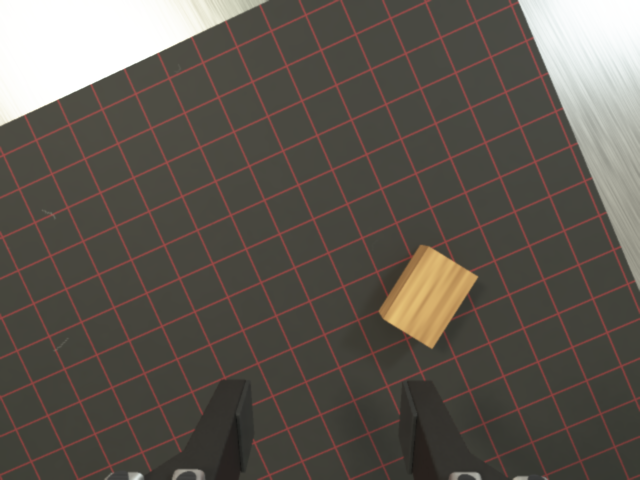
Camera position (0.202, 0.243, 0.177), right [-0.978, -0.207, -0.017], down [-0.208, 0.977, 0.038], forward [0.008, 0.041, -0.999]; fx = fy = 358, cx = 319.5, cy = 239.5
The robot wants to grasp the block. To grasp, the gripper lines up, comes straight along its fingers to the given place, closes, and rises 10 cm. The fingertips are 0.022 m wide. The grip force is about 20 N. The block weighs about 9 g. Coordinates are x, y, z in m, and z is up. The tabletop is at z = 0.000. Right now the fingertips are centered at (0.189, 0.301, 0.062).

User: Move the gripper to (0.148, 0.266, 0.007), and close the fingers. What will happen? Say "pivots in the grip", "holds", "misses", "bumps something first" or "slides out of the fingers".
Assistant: holds
